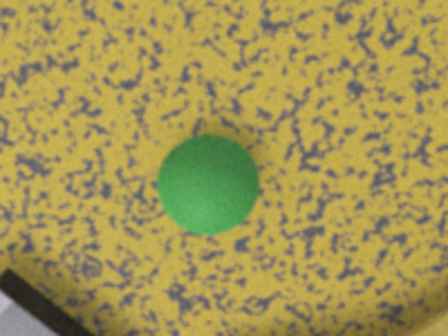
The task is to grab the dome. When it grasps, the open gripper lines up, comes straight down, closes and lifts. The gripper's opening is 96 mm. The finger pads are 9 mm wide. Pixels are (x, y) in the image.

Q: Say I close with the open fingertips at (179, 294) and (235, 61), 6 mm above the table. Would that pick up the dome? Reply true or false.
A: true
